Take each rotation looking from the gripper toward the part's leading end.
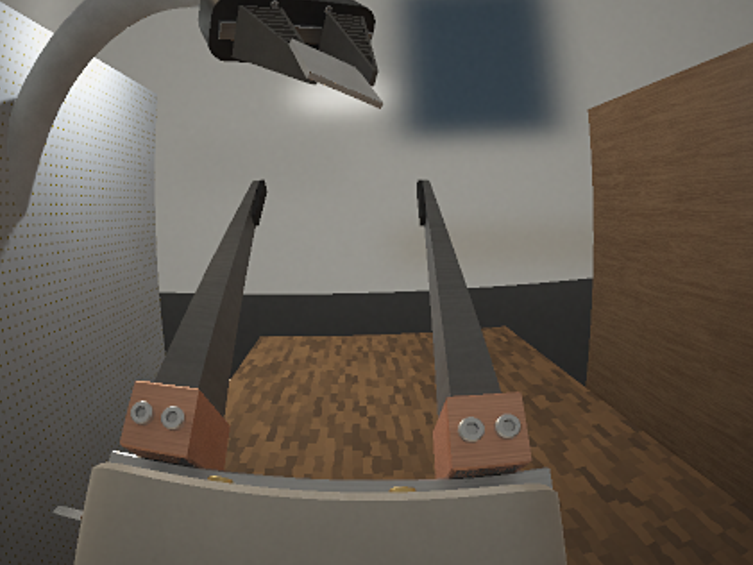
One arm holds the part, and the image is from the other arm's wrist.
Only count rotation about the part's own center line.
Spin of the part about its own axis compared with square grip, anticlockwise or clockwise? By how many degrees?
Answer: 17.8 deg anticlockwise
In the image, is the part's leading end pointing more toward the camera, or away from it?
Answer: toward
